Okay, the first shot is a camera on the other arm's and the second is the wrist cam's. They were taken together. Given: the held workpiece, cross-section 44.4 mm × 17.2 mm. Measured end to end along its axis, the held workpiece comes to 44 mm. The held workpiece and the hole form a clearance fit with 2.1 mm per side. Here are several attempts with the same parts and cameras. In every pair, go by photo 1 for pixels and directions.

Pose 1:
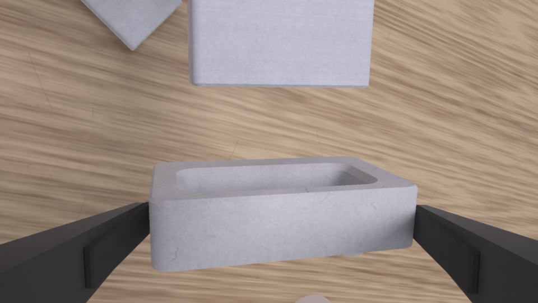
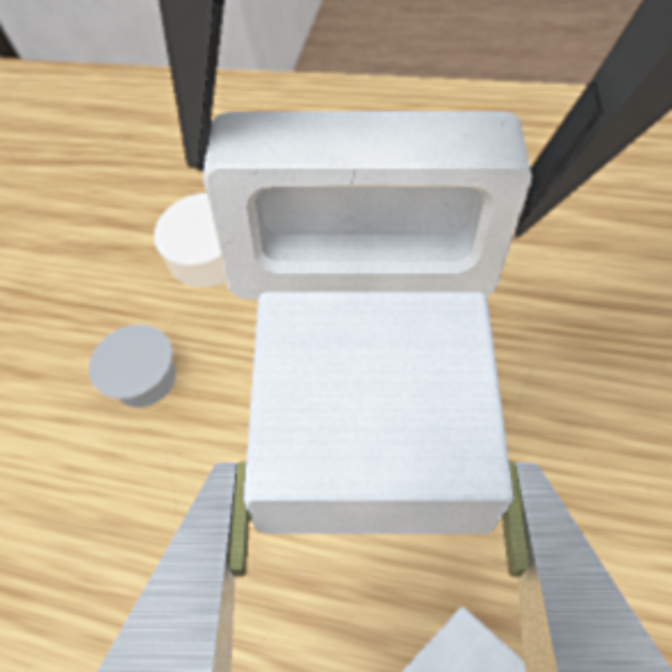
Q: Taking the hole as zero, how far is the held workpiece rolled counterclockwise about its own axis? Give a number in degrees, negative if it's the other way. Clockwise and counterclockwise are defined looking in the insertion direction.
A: 0.0
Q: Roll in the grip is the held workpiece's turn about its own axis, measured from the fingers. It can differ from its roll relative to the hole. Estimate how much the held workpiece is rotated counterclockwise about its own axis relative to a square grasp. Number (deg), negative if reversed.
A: 0.0
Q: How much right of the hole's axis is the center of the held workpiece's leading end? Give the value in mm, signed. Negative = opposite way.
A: 0.0
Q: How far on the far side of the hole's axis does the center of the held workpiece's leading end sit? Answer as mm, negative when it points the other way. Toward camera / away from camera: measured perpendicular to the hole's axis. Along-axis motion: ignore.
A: 0.0
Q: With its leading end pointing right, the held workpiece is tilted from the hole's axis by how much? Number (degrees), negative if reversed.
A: 0.0
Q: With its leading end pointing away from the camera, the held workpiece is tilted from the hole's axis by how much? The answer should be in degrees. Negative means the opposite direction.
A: 0.0
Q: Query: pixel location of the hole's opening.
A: [275, 175]
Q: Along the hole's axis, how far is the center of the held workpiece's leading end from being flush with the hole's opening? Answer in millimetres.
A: 23.8 mm

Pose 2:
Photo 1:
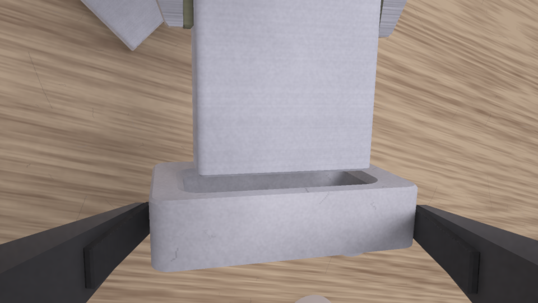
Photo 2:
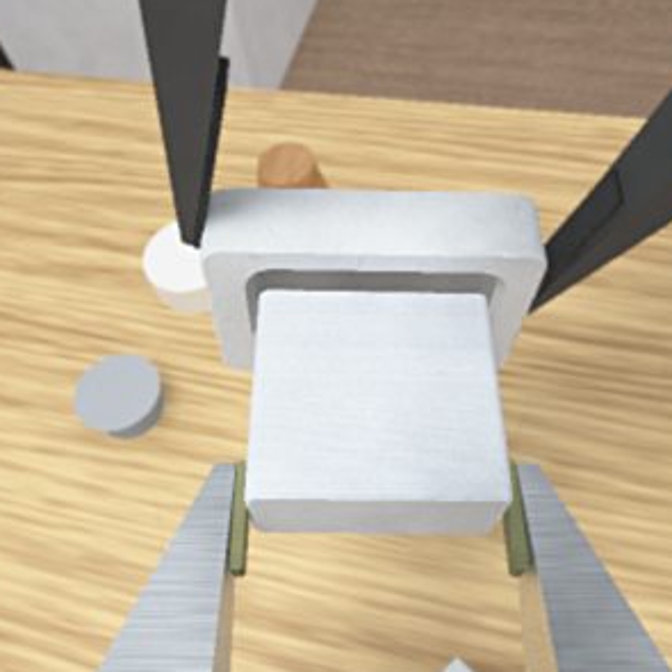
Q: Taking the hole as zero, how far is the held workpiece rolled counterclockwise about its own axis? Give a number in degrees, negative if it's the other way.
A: 0.0
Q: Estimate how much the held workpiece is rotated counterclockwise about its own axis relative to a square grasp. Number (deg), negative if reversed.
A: -1.4
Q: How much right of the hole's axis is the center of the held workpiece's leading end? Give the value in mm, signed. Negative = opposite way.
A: 1.2
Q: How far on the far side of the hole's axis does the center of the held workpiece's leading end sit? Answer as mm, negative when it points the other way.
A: -1.7
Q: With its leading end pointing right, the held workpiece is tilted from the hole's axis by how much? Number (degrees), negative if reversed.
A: 0.0
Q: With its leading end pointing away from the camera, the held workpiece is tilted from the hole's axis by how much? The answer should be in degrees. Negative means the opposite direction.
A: 0.0
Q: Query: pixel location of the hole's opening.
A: [275, 175]
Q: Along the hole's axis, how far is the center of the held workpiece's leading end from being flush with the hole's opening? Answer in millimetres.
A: 3.0 mm
